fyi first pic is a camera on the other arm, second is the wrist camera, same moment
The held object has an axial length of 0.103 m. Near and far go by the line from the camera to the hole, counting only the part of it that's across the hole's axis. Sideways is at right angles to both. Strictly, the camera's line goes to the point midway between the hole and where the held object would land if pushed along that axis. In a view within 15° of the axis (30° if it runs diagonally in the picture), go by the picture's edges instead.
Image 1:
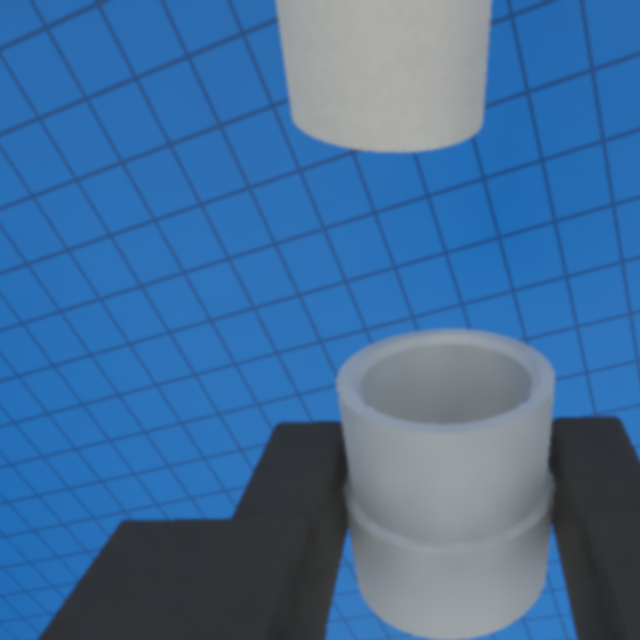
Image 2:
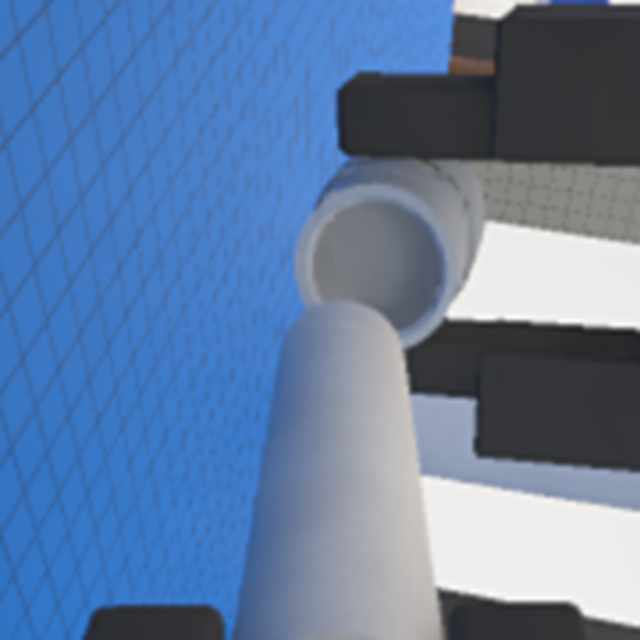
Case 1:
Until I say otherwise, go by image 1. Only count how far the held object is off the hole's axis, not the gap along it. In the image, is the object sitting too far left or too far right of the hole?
Left

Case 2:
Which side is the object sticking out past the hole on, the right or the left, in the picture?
left

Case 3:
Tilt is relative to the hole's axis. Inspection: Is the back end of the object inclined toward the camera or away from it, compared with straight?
The back end is inclined 11.6° toward the camera.

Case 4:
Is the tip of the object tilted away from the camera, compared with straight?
Yes

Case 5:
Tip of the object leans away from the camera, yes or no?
Yes

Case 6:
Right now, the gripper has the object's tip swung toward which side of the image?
Left

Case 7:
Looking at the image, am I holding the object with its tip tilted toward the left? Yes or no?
Yes

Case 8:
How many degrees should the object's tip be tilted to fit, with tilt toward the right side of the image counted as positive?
2.9°
